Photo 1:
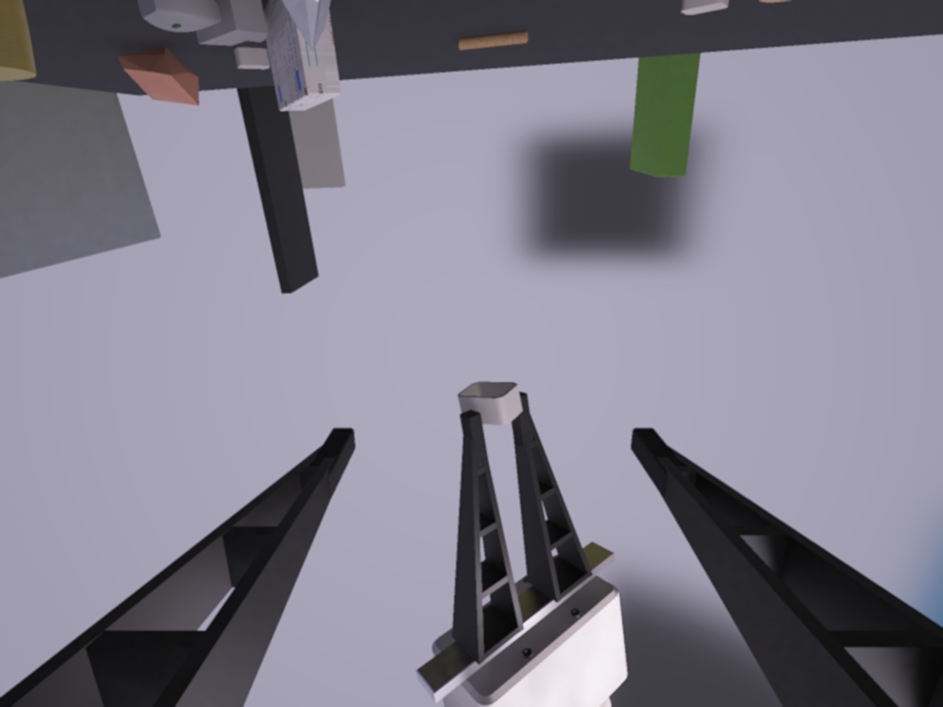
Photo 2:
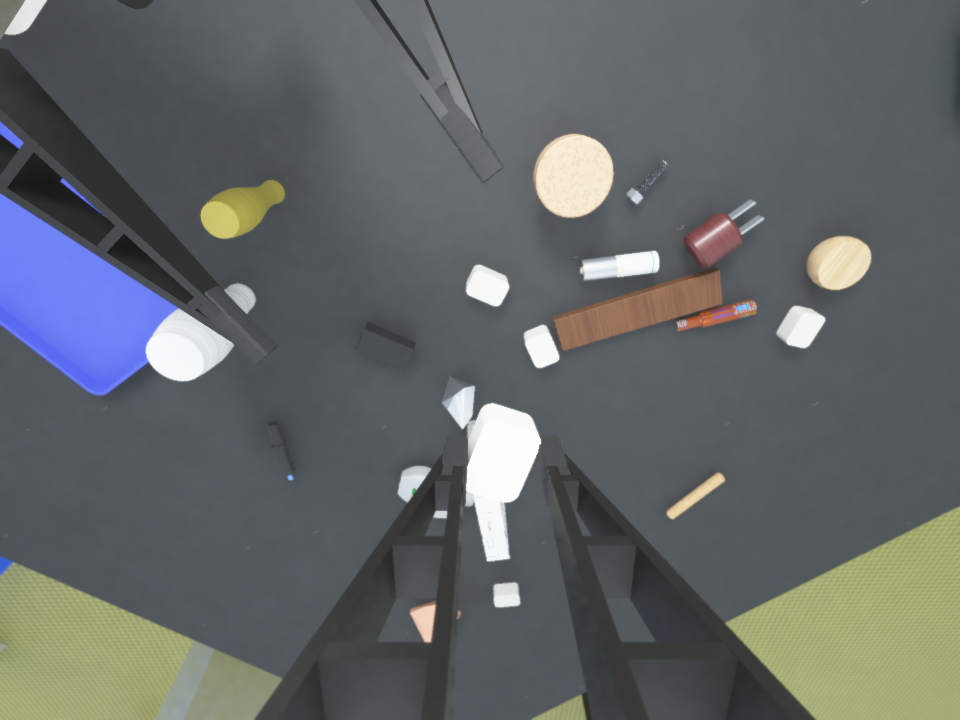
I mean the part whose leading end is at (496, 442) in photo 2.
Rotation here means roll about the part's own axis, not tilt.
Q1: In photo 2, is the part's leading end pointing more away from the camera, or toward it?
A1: Away
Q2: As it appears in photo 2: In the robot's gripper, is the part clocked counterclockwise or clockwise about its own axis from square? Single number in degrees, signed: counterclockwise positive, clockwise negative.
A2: -20
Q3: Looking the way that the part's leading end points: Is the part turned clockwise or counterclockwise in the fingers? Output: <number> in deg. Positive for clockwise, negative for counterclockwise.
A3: +20
